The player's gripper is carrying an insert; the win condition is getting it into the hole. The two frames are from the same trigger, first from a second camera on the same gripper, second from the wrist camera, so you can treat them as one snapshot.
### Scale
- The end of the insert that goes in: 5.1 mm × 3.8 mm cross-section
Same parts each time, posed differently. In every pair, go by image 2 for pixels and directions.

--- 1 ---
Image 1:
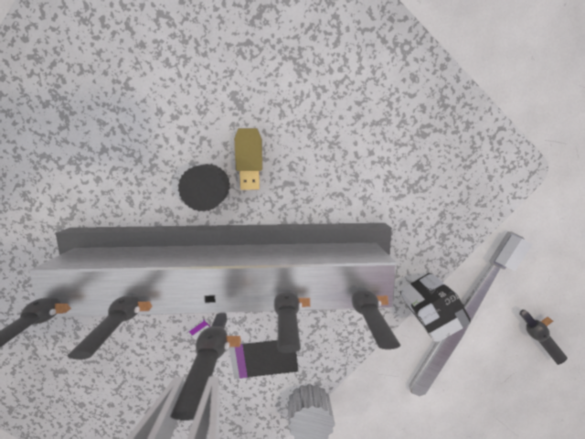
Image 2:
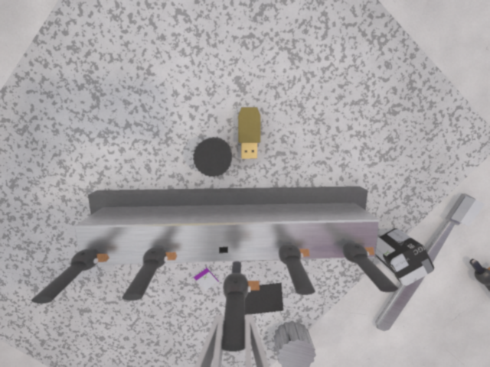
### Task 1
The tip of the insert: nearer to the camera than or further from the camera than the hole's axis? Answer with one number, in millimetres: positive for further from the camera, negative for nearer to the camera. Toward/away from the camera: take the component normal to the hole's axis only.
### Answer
3

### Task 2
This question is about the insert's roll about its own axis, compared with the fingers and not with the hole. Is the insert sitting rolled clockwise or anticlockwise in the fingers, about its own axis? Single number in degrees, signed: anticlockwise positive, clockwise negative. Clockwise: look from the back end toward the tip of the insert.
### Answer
0

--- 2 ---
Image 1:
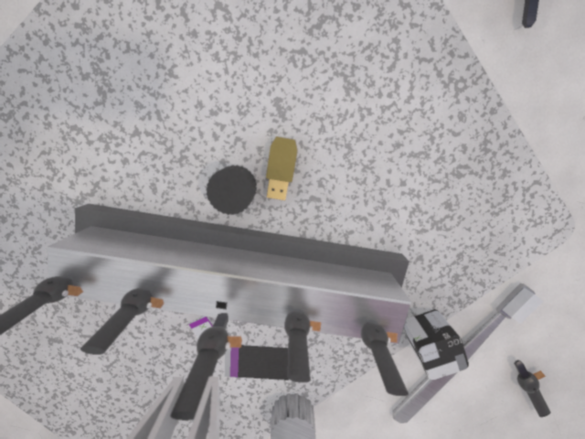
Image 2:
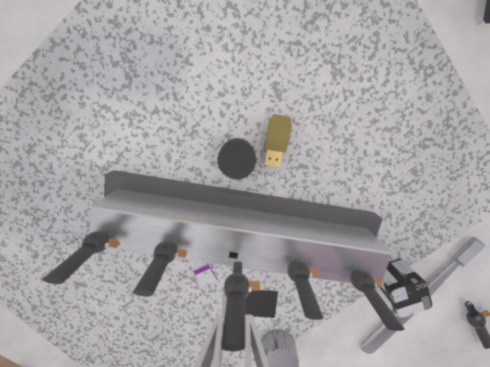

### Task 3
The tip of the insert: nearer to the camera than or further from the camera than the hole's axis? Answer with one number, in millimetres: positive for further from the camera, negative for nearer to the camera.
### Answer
0

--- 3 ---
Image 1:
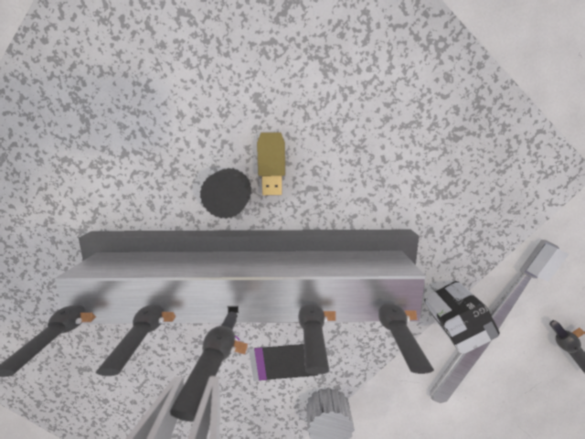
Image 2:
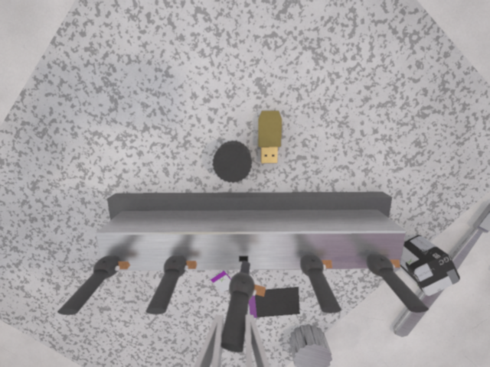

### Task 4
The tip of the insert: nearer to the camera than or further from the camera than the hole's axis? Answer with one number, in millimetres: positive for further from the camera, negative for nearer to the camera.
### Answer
-1

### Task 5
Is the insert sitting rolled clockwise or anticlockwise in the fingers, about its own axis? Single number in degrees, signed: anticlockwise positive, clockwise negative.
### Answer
-14

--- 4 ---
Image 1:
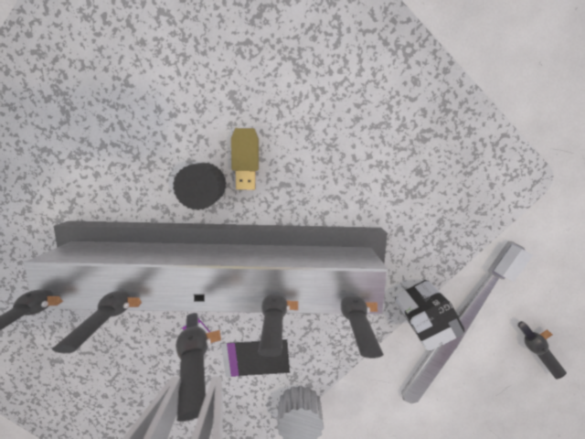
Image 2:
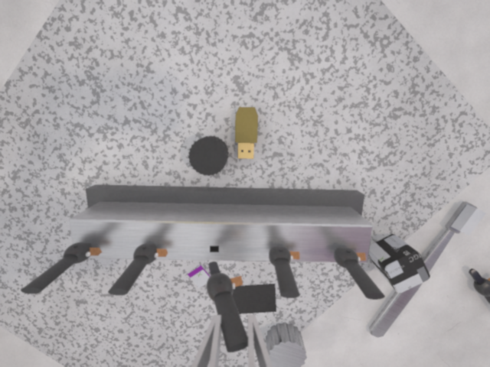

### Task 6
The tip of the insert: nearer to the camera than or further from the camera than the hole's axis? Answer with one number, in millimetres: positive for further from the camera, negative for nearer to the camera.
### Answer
3

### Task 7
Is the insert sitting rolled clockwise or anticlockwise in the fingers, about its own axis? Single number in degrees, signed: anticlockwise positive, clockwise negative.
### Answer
4
